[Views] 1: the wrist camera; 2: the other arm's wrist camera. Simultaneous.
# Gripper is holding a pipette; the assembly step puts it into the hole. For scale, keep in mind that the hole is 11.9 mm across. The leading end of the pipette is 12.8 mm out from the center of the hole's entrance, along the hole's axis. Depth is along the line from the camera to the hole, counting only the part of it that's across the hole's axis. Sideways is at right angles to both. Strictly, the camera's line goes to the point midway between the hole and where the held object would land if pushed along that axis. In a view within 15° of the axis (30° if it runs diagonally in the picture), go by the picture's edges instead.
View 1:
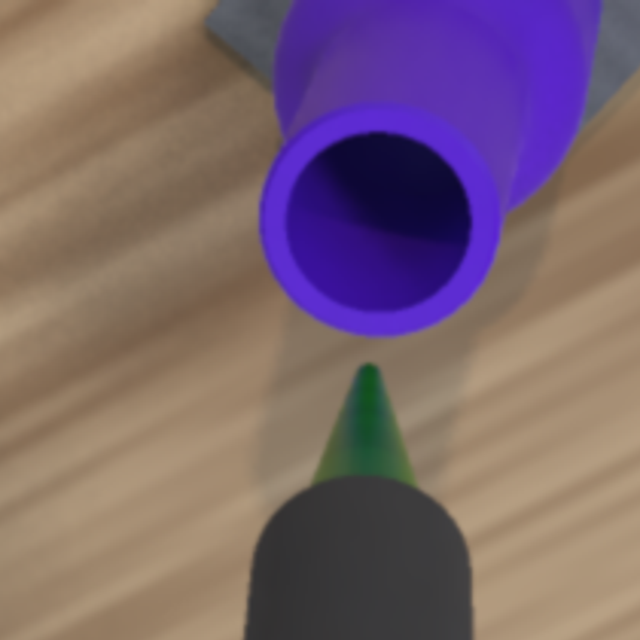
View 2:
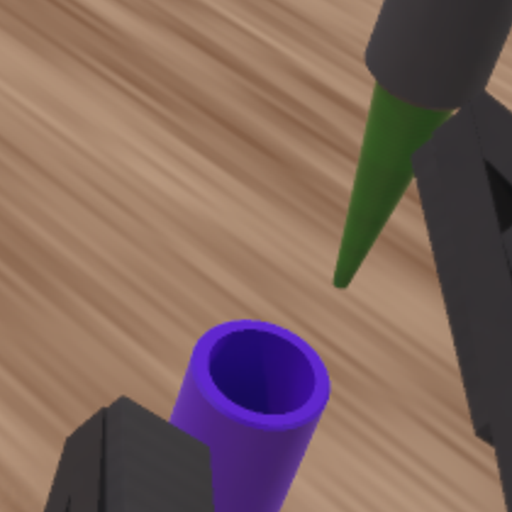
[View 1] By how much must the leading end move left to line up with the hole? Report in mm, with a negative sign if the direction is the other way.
2
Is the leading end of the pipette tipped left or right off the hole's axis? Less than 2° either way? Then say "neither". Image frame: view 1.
Left
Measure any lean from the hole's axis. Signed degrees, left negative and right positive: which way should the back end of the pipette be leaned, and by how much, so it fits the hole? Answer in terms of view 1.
-6.0°
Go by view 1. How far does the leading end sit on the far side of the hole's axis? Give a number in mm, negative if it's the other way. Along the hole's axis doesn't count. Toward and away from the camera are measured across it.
5
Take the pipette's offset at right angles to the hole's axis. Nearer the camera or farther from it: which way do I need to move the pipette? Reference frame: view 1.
Nearer the camera.
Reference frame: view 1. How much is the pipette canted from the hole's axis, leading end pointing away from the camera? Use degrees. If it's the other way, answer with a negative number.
-1.0
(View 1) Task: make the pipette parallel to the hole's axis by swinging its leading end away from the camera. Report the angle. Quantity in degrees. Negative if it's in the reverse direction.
1.0
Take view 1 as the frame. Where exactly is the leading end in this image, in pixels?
(368, 375)
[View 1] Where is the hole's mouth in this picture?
(377, 223)
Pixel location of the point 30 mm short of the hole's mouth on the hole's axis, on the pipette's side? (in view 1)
(319, 389)
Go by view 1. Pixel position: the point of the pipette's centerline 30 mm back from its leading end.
(359, 602)
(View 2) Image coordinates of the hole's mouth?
(261, 371)
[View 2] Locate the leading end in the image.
(340, 284)
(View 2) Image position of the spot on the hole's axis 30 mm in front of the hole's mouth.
(339, 170)
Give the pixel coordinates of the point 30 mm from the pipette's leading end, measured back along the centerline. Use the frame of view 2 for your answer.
(435, 43)
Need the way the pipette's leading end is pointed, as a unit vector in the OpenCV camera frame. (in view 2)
[-0.20, 0.76, 0.62]
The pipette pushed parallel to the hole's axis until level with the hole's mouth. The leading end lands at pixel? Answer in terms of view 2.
(307, 363)
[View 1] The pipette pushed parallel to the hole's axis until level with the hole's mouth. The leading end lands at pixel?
(390, 306)
